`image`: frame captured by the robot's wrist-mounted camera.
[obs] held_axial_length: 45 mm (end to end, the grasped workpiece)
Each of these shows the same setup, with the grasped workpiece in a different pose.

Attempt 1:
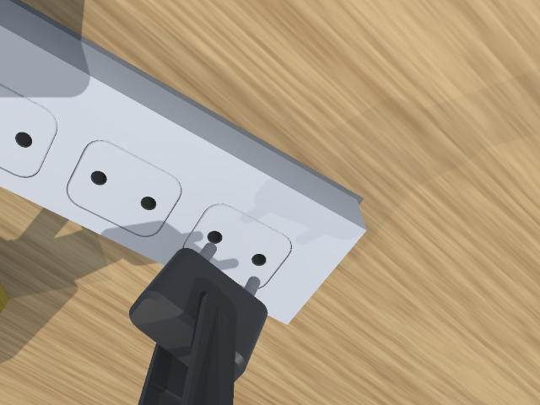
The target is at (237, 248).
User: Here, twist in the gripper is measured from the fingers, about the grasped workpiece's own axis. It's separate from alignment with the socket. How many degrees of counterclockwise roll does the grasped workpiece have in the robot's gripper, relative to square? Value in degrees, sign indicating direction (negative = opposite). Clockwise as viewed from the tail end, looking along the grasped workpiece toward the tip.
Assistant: +5
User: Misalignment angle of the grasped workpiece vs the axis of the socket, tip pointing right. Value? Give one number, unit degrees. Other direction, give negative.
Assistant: +14
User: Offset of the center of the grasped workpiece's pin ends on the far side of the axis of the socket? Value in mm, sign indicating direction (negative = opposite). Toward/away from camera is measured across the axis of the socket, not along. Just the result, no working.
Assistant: -2.9
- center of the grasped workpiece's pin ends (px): (233, 264)
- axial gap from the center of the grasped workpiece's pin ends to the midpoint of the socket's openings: 14.0 mm

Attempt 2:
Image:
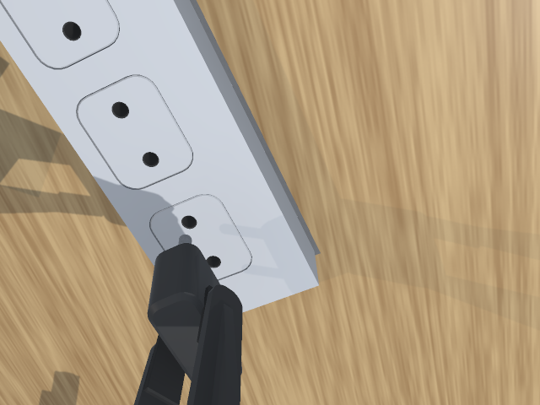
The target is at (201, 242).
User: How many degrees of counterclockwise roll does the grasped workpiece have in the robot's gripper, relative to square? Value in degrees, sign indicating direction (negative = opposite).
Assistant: -26
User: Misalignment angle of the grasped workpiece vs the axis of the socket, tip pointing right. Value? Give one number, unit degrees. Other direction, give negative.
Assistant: -6
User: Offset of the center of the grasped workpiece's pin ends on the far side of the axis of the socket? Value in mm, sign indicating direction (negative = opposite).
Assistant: 0.0
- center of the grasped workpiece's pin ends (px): (198, 260)
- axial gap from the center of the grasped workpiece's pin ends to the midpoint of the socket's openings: 11.2 mm

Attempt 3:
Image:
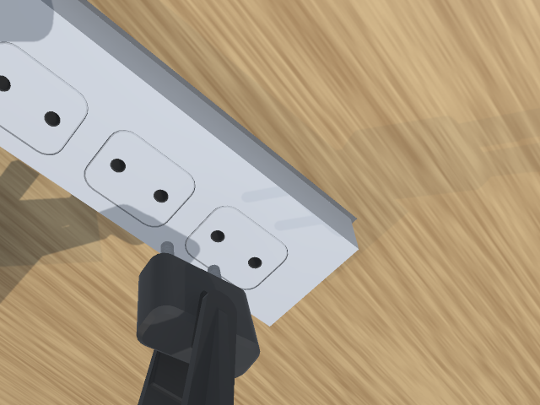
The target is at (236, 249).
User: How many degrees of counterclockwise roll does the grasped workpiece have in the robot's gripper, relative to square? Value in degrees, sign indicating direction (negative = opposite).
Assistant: +3
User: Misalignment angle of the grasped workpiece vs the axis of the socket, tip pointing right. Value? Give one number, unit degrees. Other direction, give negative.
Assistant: -11
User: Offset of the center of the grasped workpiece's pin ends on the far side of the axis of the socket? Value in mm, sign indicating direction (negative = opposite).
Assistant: -9.3
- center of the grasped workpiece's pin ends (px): (190, 257)
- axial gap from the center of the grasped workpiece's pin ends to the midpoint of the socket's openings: 22.6 mm

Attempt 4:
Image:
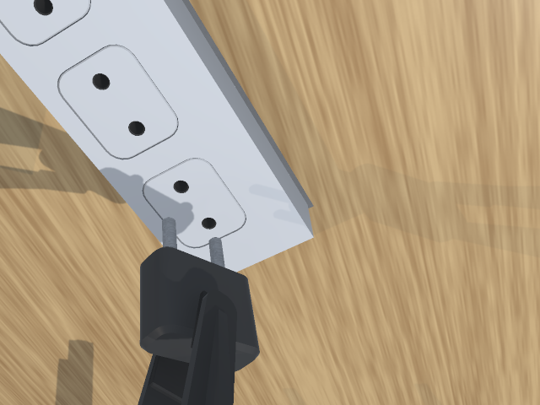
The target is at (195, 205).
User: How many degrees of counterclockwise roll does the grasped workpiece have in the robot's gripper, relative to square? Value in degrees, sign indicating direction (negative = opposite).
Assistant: +1
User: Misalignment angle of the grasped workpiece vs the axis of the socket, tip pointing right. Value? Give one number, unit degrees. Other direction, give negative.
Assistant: -9
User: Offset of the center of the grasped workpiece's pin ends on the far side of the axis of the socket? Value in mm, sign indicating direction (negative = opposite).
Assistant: -5.3
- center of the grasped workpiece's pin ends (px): (192, 230)
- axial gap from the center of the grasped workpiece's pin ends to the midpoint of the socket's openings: 22.8 mm

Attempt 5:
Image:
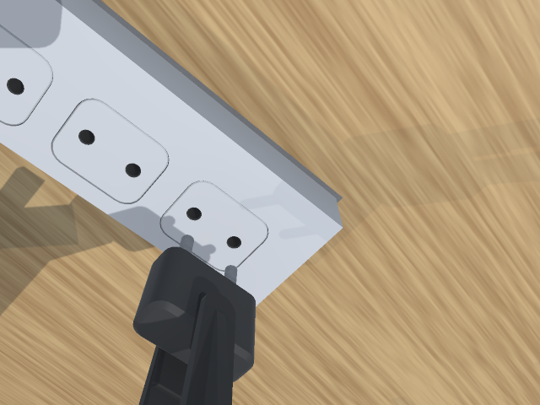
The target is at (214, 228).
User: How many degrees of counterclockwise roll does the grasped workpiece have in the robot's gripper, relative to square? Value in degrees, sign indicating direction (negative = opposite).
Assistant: 0
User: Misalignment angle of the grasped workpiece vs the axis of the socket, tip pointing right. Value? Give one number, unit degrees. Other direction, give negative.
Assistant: 0
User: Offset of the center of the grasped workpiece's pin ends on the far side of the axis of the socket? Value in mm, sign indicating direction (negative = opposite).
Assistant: 0.0
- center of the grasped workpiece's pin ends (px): (209, 254)
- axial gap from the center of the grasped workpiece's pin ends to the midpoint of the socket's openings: 17.1 mm

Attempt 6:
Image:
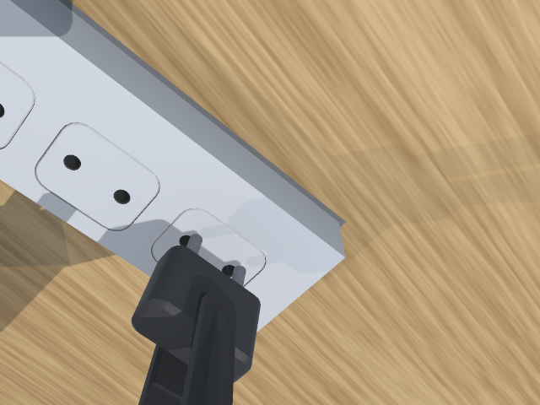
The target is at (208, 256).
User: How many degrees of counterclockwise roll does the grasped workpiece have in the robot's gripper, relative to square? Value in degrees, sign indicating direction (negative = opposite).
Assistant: +1
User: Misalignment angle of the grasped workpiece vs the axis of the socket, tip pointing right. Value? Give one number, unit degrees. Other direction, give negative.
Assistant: +4
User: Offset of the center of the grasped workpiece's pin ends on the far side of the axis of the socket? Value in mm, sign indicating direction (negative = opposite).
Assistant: -4.0
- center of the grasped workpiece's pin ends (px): (218, 254)
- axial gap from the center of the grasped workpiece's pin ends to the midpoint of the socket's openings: 2.9 mm

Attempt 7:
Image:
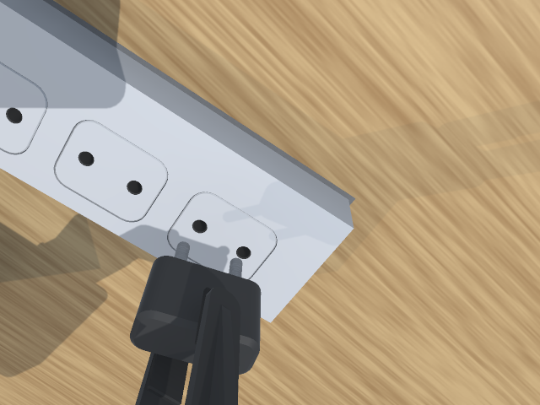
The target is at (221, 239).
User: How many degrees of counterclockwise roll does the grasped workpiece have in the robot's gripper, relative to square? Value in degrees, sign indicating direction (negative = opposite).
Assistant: +20
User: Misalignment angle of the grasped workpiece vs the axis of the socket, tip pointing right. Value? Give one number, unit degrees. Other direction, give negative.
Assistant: -4
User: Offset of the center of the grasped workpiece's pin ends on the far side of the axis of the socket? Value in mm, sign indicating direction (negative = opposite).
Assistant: -0.8
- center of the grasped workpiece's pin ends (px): (210, 254)
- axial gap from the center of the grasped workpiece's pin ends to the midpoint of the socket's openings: 12.4 mm

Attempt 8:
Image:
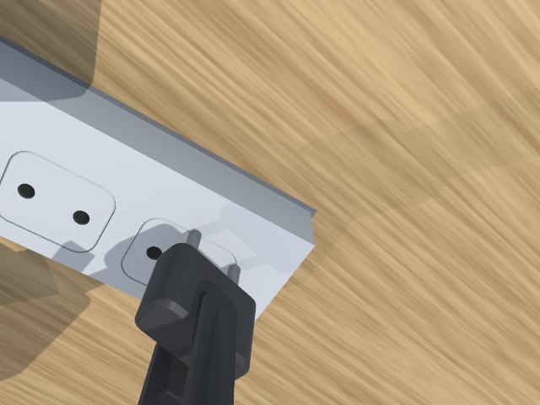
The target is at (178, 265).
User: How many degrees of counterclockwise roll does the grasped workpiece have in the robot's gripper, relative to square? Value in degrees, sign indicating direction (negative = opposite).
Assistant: -7
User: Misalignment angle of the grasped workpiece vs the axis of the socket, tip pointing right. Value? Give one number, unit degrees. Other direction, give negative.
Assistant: +3
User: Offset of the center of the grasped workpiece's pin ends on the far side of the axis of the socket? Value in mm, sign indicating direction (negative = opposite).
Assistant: -8.7
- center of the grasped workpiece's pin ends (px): (215, 251)
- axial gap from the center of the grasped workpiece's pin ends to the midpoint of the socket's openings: 0.4 mm
